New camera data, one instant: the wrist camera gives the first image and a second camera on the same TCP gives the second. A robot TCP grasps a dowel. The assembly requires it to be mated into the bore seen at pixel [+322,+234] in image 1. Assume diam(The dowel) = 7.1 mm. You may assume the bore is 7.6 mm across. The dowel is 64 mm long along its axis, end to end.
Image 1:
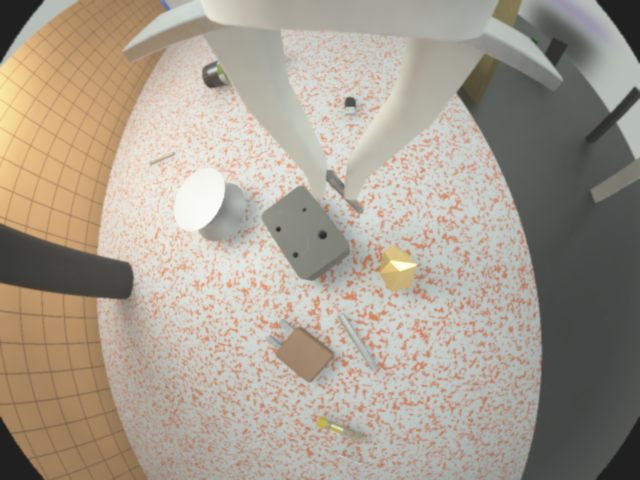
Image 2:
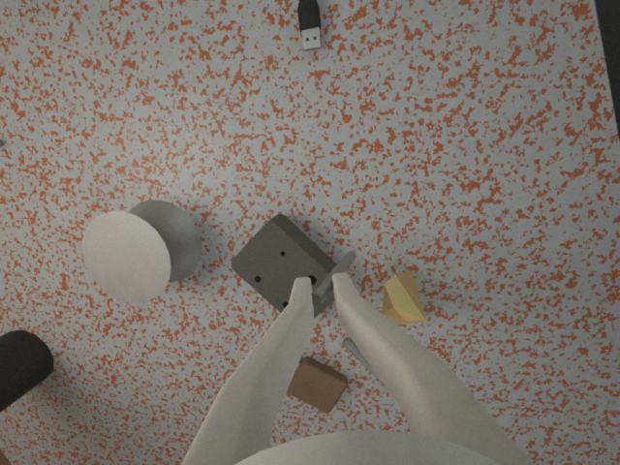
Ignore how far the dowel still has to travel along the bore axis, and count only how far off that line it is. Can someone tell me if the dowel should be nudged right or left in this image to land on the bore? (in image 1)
It should be nudged left.
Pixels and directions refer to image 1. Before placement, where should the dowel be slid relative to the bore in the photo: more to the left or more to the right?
It should be slid more to the left.
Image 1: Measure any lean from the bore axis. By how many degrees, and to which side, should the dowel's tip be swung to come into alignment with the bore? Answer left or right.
15.1 degrees, left
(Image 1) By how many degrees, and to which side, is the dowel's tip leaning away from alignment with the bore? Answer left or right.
15.1 degrees, right
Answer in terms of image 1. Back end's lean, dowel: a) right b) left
b
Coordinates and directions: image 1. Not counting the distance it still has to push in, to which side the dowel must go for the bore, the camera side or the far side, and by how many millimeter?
To the camera side, 8.4 mm.
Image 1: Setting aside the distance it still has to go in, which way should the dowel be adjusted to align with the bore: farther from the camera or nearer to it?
Nearer
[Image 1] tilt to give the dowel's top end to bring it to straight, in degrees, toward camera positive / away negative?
+4.9°
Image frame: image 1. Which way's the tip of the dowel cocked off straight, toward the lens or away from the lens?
Toward
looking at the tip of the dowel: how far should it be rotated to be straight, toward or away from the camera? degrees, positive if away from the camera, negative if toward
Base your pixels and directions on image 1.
+4.9°
